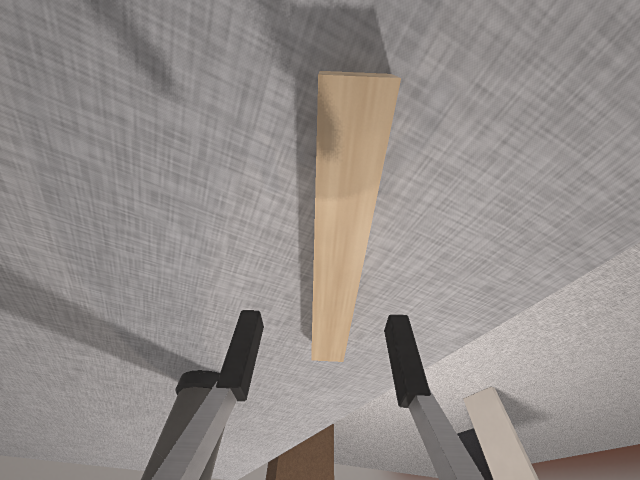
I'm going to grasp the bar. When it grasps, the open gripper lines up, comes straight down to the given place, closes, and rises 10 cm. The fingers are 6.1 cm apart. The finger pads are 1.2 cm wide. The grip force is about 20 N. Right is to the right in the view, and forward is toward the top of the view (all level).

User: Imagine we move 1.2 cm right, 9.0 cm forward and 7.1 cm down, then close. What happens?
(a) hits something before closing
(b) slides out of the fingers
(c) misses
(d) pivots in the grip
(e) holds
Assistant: e

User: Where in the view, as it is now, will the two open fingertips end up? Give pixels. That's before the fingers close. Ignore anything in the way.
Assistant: (290, 87) and (415, 88)

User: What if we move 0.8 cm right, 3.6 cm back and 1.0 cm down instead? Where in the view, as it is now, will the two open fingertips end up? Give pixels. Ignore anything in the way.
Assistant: (286, 338) and (385, 341)

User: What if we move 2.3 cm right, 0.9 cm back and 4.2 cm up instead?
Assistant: (300, 430) and (461, 437)

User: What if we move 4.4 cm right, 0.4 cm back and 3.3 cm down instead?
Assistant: (347, 277) and (448, 280)

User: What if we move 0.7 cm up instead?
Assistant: (259, 332) and (388, 336)
